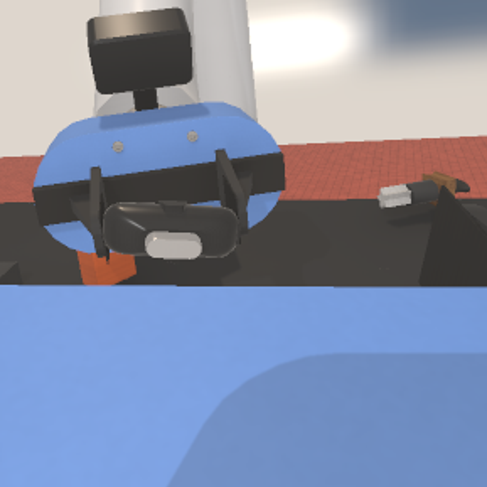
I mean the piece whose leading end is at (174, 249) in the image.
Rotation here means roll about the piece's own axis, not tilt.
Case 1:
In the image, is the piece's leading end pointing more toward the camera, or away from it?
toward
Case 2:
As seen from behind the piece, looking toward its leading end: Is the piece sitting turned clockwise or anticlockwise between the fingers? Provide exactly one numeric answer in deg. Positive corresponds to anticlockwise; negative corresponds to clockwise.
11
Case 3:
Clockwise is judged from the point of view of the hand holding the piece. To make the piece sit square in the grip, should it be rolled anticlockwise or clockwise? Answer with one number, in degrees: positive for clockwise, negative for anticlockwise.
11
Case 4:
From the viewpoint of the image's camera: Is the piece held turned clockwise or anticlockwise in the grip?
clockwise
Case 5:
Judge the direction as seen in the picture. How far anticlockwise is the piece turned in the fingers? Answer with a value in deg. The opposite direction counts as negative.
-11
